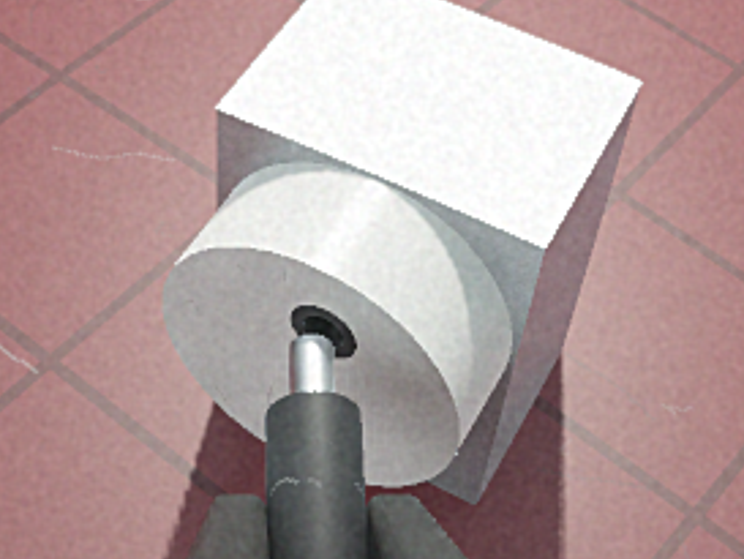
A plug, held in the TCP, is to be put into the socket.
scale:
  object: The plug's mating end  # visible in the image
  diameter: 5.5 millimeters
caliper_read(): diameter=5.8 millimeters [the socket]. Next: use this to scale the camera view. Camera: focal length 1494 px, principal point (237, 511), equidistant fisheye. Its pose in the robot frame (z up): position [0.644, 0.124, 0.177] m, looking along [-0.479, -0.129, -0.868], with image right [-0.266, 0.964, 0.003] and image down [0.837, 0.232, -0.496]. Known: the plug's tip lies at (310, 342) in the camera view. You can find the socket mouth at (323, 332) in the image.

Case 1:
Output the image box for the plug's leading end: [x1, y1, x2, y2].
[295, 333, 326, 351]
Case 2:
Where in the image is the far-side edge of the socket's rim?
(316, 342)
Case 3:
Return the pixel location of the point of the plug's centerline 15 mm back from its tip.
(314, 445)
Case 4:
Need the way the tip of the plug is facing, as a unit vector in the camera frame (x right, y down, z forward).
[0.00, -0.87, 0.49]
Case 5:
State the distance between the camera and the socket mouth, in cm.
18.8 cm
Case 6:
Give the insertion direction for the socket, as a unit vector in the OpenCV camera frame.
[0.50, -0.75, 0.43]
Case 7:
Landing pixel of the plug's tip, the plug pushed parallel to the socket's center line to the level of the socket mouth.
(324, 321)
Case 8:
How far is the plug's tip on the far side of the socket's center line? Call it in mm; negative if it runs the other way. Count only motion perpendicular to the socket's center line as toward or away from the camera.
-2.1
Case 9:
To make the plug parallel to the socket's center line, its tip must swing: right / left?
right
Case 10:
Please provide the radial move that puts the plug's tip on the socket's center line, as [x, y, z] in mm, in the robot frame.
[0.0, -0.1, -2.2]
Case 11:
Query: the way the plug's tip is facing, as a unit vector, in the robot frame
[-0.96, -0.27, 0.01]
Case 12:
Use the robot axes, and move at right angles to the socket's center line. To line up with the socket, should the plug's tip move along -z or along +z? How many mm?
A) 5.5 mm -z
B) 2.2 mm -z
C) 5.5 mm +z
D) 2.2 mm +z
B
